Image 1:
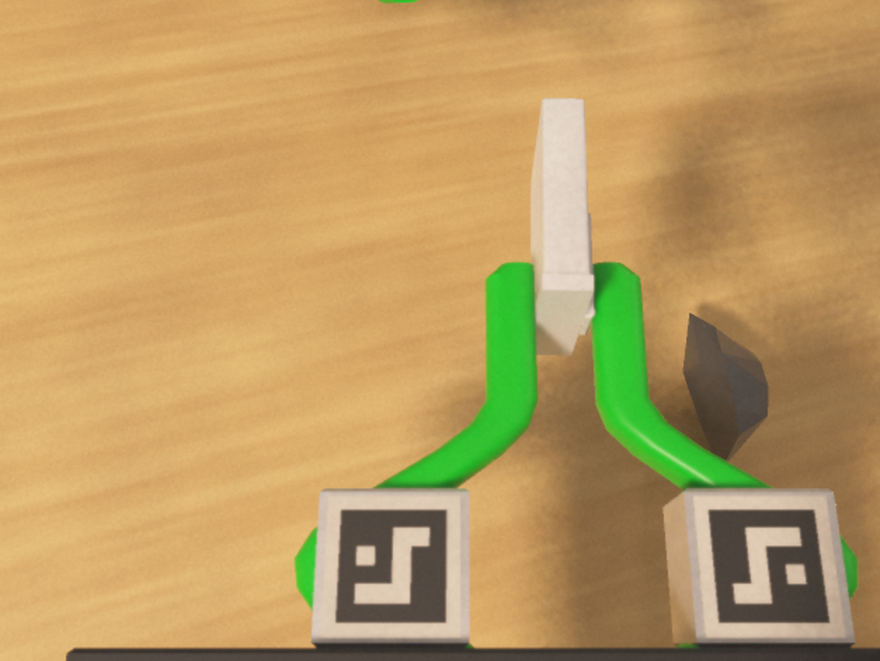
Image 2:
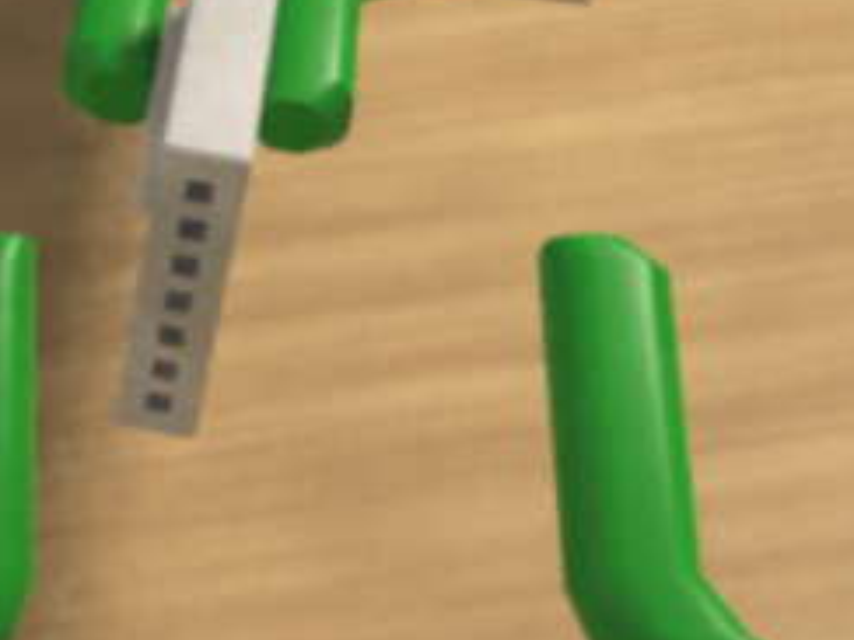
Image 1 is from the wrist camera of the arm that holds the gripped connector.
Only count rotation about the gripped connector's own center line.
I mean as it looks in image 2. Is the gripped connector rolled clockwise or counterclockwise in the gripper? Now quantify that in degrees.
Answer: 0 degrees

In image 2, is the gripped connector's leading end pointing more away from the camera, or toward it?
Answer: Toward
